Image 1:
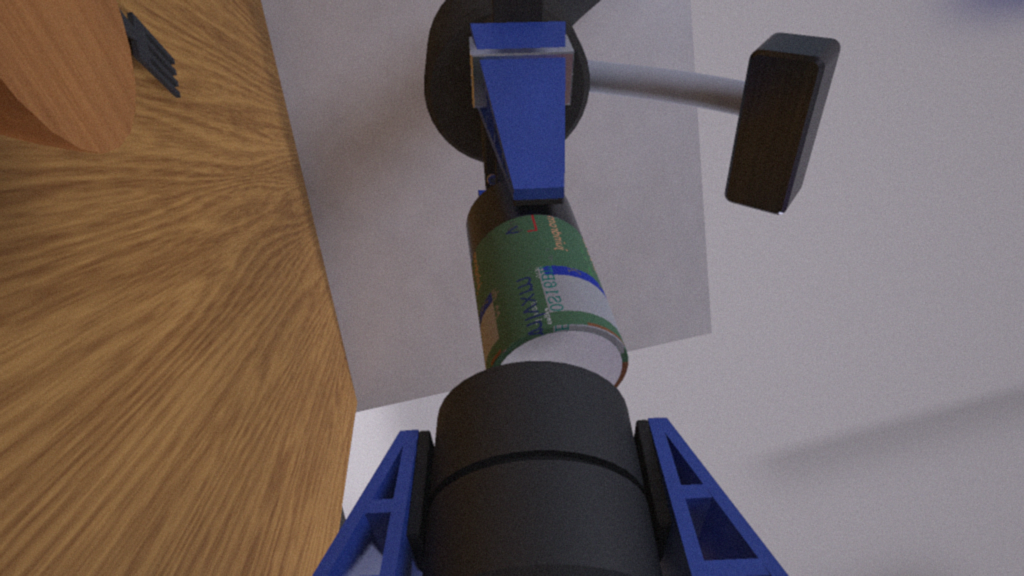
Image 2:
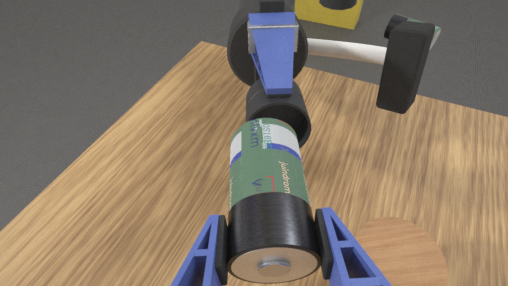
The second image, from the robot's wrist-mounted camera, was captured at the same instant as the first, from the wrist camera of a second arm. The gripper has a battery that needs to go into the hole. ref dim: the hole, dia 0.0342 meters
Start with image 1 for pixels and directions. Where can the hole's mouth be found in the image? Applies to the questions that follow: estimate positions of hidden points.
(532, 423)
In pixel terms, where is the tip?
(559, 376)
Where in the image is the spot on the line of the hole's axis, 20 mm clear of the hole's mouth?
(528, 348)
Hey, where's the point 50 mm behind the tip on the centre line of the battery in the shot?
(524, 244)
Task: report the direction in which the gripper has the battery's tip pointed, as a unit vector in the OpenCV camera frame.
[0.14, 0.66, -0.74]
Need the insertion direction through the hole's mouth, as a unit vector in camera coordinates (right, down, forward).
[0.02, 0.66, -0.75]
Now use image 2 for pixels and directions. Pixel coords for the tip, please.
(263, 142)
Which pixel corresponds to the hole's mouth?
(278, 131)
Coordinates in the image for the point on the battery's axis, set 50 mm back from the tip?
(271, 237)
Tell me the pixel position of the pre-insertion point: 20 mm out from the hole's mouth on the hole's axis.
(281, 153)
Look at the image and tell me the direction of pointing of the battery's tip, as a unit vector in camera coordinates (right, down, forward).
[-0.03, -0.70, 0.71]
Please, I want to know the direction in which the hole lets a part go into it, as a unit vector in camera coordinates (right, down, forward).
[-0.02, -0.61, 0.79]
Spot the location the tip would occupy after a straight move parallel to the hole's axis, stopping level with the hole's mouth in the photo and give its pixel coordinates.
(262, 121)
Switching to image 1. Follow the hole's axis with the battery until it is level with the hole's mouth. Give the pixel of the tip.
(566, 448)
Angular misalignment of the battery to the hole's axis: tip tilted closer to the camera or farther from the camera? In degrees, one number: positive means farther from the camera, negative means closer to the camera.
1
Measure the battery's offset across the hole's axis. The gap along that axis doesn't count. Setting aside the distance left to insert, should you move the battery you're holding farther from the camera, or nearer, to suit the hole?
Nearer
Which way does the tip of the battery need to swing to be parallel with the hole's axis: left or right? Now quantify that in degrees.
left, 7°
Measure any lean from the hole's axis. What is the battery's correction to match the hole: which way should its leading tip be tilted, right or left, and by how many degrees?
Left, 7 degrees
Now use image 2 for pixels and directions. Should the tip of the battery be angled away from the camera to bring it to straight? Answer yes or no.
yes
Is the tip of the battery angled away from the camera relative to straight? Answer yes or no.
no
